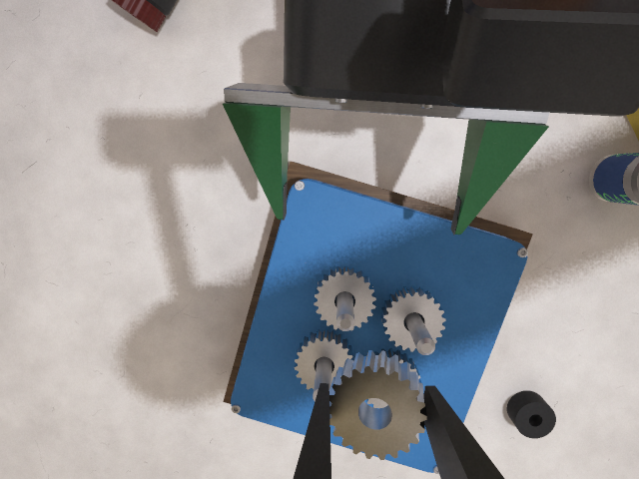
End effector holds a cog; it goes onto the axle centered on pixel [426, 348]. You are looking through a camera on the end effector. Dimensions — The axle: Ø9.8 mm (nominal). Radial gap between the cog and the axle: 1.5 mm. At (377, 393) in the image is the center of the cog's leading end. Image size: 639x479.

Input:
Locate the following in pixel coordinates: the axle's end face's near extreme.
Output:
(425, 343)
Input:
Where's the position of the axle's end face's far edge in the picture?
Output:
(428, 353)
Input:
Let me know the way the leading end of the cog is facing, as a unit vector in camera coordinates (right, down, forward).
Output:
[0.19, -0.15, 0.97]
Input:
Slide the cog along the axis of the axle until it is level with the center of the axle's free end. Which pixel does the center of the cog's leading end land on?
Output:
(369, 345)
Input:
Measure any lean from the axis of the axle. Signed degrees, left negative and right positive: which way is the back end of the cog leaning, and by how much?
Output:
-7°
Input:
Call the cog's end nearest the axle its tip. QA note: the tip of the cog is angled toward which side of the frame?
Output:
Right
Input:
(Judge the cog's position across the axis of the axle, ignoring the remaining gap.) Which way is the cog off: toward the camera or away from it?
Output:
Toward the camera, 10.3 mm.
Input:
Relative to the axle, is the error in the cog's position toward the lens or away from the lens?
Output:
Toward the lens
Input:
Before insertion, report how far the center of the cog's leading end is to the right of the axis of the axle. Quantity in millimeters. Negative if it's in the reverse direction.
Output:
-28.2
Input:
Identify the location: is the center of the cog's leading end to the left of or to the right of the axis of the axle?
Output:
left
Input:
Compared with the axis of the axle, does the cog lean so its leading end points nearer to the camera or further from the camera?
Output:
further
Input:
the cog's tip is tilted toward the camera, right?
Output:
no
